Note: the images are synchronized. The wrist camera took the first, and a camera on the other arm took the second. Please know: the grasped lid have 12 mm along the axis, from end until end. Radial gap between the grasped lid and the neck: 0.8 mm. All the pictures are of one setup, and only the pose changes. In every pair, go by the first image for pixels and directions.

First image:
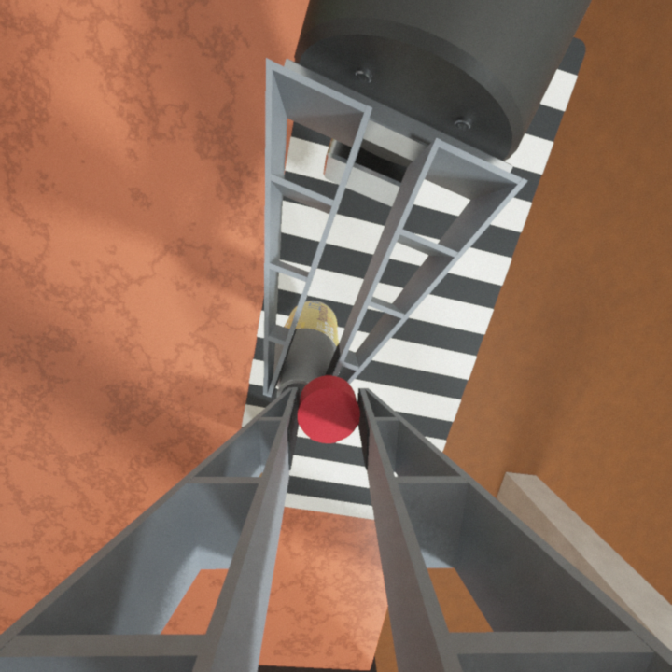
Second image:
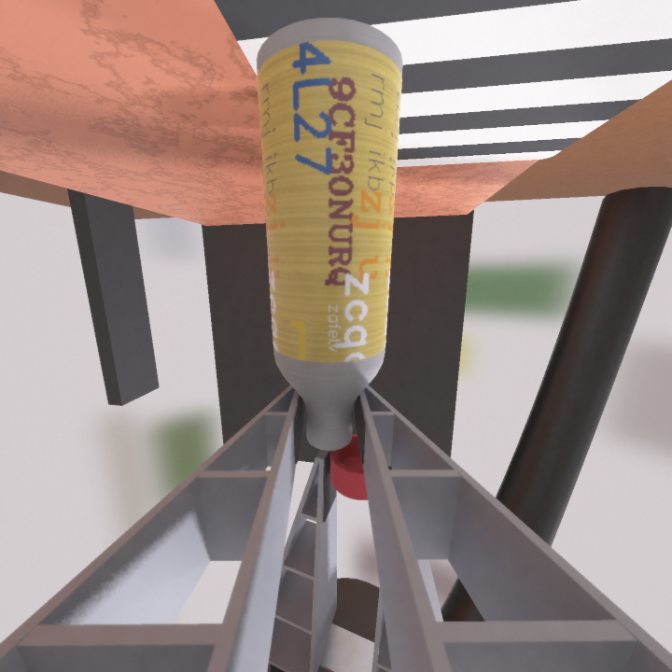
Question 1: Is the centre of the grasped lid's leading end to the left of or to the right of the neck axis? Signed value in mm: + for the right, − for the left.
13
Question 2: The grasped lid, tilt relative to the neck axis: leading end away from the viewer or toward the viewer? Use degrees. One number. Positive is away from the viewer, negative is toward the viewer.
2
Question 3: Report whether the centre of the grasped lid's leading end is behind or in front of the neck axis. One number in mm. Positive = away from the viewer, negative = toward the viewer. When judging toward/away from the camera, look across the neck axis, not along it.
-2
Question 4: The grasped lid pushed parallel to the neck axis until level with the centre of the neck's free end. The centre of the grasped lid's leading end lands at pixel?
(328, 397)
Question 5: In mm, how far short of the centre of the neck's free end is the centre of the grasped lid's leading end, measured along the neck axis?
3 mm

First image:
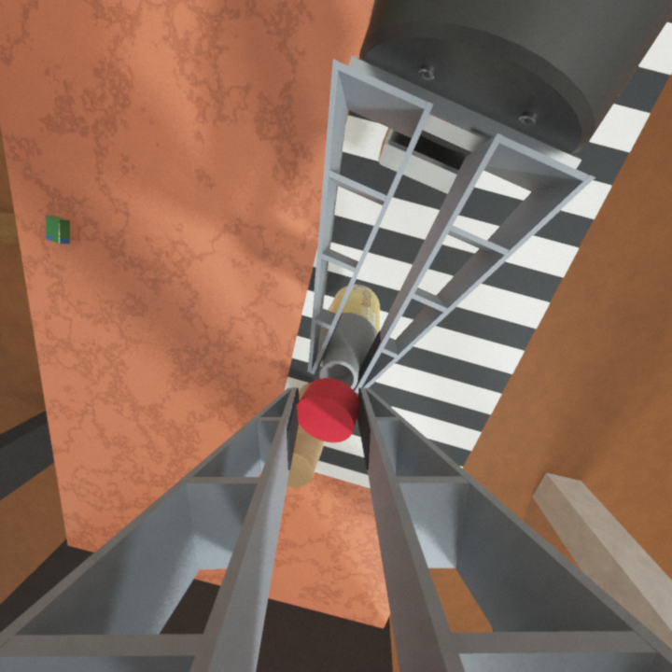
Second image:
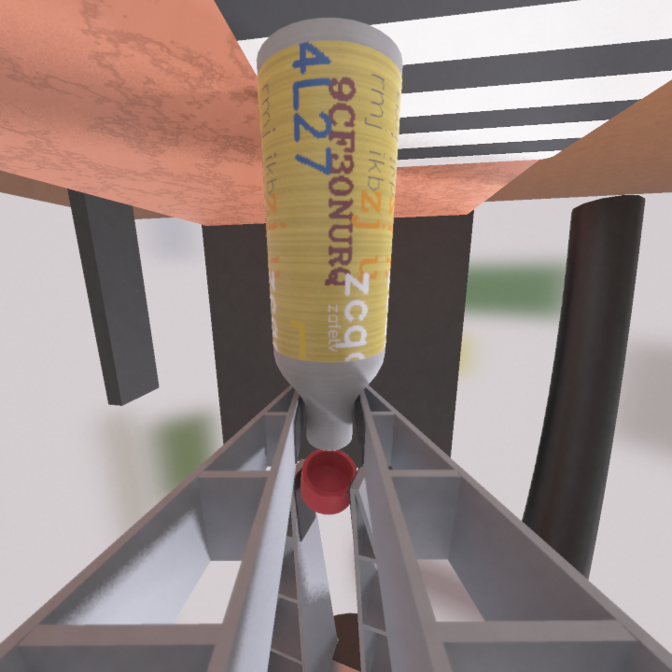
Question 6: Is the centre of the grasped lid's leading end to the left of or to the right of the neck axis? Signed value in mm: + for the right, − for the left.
0
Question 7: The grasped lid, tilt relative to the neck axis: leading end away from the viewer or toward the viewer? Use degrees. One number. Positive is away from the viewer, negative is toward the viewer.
-9
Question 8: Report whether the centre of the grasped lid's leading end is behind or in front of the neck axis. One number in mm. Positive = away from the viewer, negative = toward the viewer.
1
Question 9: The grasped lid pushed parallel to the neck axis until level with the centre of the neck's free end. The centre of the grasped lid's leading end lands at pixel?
(338, 379)
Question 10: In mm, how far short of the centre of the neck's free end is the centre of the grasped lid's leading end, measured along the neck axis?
18 mm

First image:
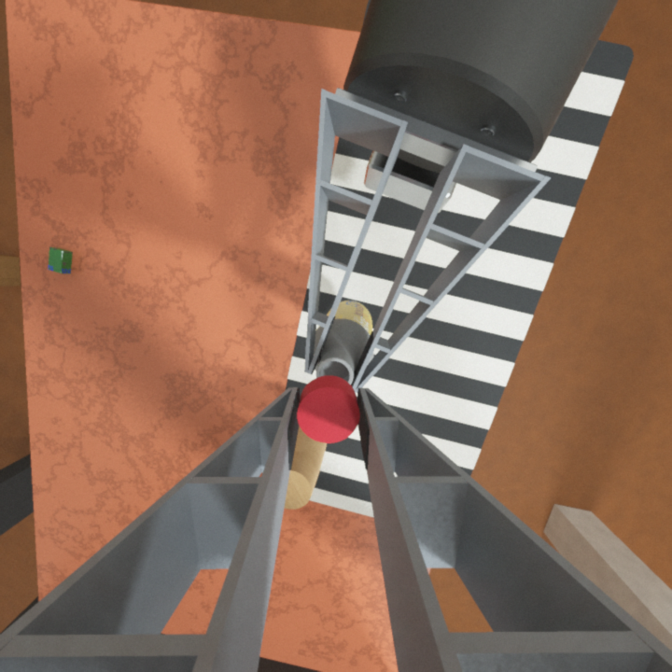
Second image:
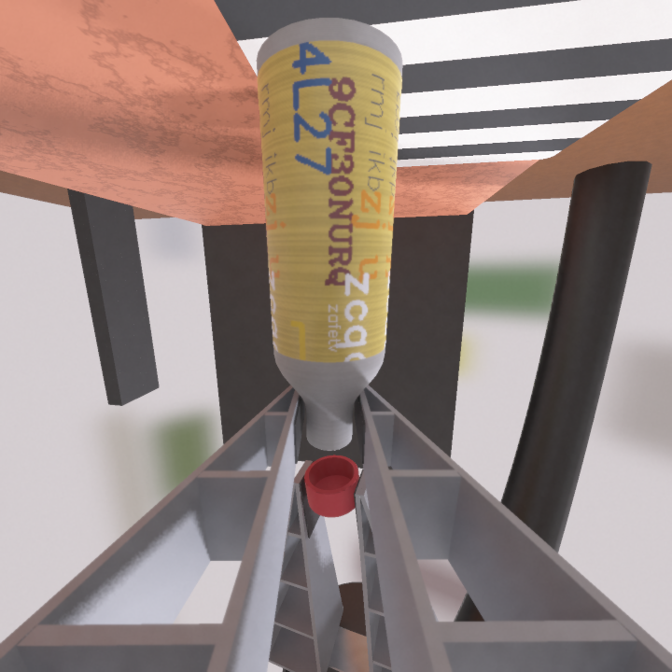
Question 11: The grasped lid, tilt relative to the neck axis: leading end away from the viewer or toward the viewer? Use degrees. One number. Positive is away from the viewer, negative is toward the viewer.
2
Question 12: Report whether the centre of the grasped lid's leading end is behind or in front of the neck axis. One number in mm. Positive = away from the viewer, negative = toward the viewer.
3
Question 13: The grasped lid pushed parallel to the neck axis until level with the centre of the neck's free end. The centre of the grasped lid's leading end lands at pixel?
(334, 381)
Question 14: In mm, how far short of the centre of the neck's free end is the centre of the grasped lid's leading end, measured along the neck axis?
21 mm

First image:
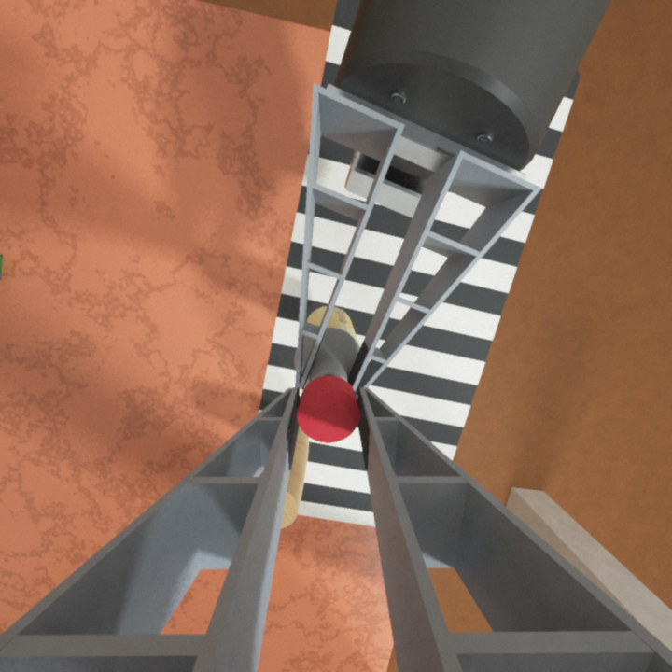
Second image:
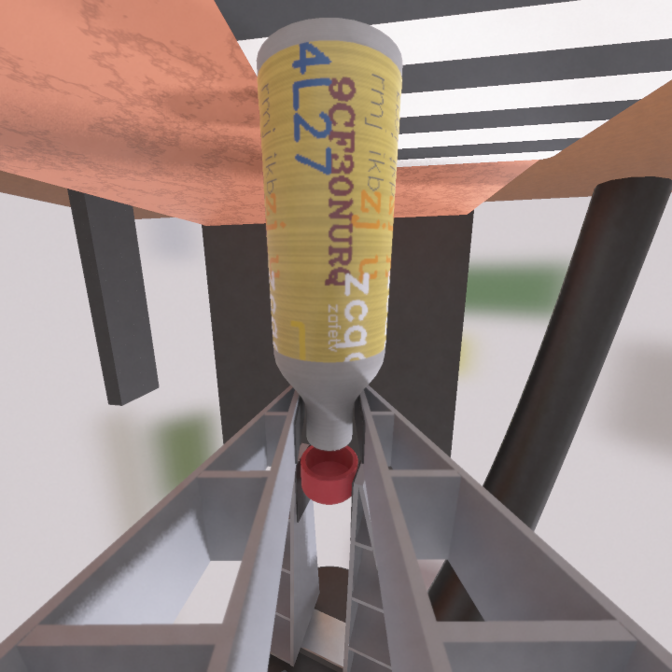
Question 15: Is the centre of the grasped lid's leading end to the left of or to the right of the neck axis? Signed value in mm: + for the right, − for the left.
0
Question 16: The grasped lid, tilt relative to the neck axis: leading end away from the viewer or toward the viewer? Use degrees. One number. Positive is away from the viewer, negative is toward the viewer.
0
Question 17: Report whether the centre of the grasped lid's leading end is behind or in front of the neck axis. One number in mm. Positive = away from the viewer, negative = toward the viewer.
0
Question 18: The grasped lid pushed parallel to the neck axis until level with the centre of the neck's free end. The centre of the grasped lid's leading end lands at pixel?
(328, 389)
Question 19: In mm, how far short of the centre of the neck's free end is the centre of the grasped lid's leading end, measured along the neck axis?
11 mm

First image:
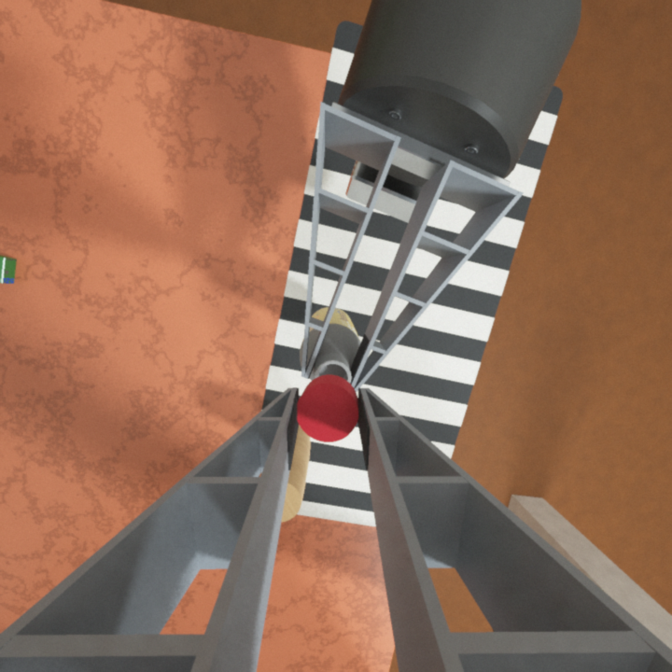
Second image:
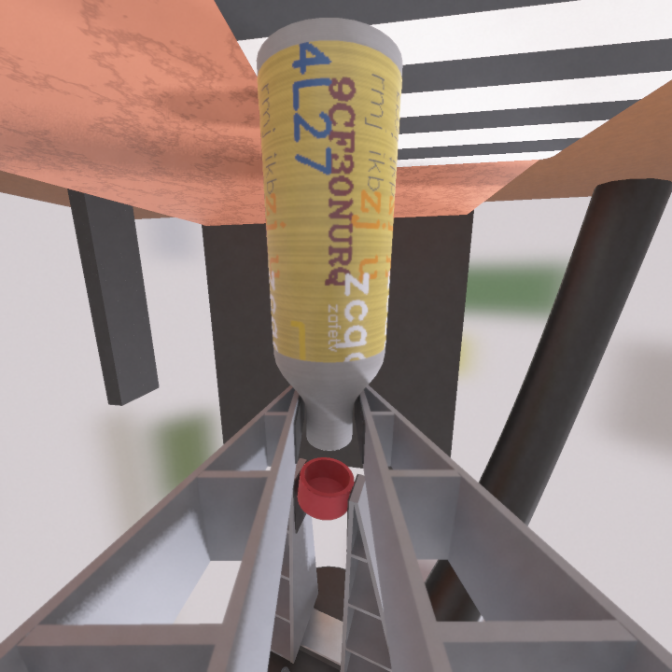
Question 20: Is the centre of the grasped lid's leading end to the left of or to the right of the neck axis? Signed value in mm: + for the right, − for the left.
-2
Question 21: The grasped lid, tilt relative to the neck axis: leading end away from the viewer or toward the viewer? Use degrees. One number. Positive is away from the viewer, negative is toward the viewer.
5
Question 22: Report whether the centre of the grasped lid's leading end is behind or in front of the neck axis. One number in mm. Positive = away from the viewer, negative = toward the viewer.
2
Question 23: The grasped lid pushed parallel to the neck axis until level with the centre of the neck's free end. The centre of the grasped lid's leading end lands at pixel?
(329, 382)
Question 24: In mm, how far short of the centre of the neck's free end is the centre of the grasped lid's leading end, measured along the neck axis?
22 mm
